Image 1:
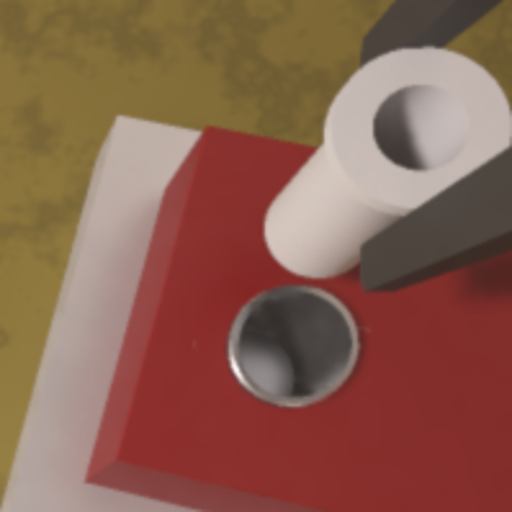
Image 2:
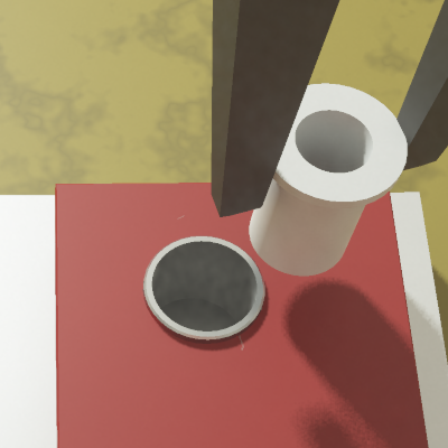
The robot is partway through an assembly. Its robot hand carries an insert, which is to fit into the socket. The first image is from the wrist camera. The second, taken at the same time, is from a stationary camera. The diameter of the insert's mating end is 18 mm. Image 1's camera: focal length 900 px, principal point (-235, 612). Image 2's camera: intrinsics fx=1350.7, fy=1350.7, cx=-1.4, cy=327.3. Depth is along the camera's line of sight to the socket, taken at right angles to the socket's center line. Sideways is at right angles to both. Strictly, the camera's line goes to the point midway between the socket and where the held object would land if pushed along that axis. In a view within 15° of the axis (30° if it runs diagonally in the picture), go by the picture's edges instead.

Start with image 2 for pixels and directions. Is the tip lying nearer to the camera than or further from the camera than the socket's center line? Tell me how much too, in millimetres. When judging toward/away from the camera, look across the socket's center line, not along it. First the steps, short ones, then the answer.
Image 2: tip at (297, 234), socket at (204, 285)
Image 1: tip at (318, 228), socket at (294, 344)
Let g be the gap along the axis, d the offset away from image 2's camera, and s the offset to the right in image 2
s ≈ 14.5 mm
In image 2 it looks 12.5 mm out along the axis: 0.51 g + 0.86 d - 0.05 s = 12.5
In image 1 it looks 13.3 mm out along the axis: 0.49 g - 0.35 d + 0.8 s = 13.3
Solving: g = 10.2 mm, d = 9.4 mm
Answer: further, 9.4 mm

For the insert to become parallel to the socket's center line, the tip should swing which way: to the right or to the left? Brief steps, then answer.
Tip at (297, 234)
20 mm back along its center line: (322, 171)
If it were straight, that would be at (316, 171)
The difference has a component of 5.3 px to the right
At about 5.93 px/mm, that's 5.3 / 5.93 = 0.9 mm
Its back end leans asin(0.9 / 20) = 3° that way, so its tip points to the left
Answer: right
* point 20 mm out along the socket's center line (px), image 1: (353, 304)
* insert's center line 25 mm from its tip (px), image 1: (405, 142)
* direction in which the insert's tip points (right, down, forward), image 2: [-0.02, 0.48, 0.88]
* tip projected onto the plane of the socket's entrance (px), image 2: (289, 263)
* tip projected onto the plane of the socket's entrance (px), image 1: (291, 253)

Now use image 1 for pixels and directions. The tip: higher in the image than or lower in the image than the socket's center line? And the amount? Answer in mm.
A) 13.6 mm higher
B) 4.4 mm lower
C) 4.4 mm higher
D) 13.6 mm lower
A

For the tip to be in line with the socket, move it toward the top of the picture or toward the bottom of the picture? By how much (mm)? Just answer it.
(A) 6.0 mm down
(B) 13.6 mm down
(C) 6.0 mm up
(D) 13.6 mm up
B
